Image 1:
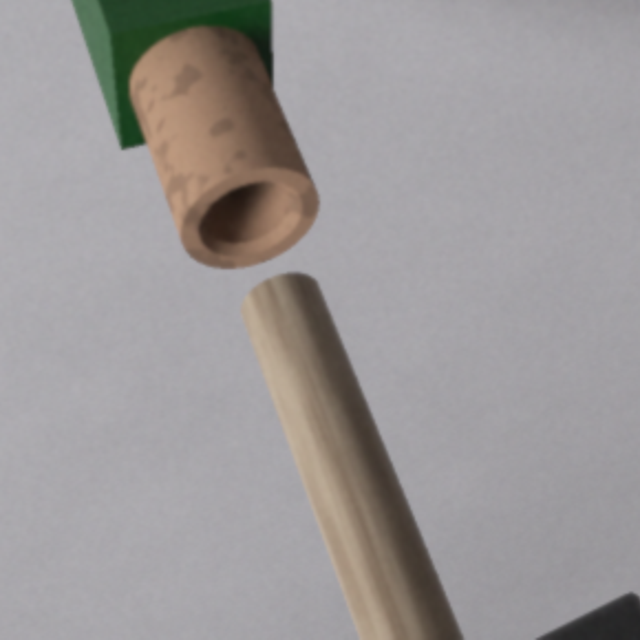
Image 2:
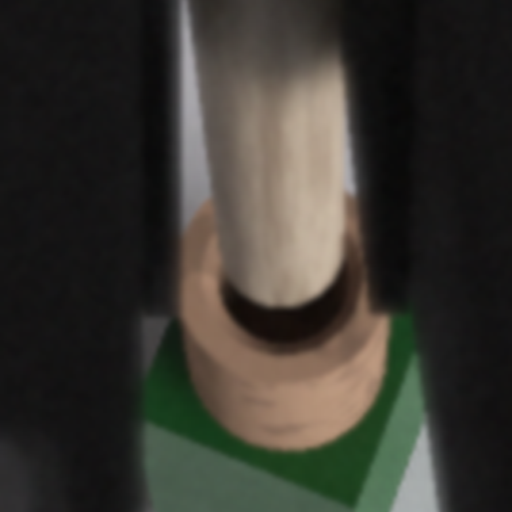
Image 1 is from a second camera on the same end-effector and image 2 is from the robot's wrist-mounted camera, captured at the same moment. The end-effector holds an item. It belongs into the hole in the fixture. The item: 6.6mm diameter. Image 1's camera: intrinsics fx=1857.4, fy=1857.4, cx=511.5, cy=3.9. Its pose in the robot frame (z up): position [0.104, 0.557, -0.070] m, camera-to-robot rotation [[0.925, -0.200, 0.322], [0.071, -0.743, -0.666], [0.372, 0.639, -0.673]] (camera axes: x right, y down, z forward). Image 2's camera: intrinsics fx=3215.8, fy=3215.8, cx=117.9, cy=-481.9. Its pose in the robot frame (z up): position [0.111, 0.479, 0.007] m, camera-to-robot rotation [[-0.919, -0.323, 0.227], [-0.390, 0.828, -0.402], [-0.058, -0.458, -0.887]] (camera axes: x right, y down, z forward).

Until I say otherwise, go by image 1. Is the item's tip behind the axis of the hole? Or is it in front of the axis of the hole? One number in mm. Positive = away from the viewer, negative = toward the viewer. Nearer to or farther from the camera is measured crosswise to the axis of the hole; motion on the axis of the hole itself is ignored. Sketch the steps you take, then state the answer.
Image 1: tip at (280, 301), hole at (250, 219)
Image 2: tip at (280, 243), hole at (282, 274)
Let g be the gap along the axis, d the offset away from image 1's camera, and s the offset to the right in image 1
s ≈ -0.1 mm
In image 1 it looks 6.9 mm out along the axis: 0.77 g + 0.64 d = 6.9
In image 2 it looks 1.6 mm out along the axis: 0.24 g + 0.95 d + 0.2 s = 1.6
Solving: g = 9.5 mm, d = -0.7 mm
=> -0.7
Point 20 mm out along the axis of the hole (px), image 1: (323, 406)
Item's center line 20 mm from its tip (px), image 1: (359, 504)
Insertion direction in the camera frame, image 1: [-0.37, -0.64, 0.67]
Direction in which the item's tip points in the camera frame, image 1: [-0.37, -0.63, 0.68]
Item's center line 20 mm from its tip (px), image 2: (274, 137)
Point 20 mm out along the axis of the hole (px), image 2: (277, 175)
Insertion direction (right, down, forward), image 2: [0.06, 0.46, 0.89]
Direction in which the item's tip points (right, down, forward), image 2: [0.06, 0.45, 0.89]
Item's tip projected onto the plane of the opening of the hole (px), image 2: (282, 288)
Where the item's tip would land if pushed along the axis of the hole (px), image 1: (247, 214)
